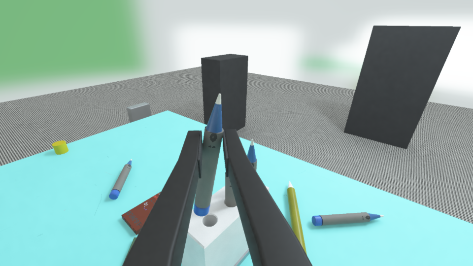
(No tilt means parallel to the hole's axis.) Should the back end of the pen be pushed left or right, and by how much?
Left, 10°

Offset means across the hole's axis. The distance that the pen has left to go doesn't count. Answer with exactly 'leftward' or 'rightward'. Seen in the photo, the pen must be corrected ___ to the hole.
rightward

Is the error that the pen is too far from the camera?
No

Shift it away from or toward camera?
Away
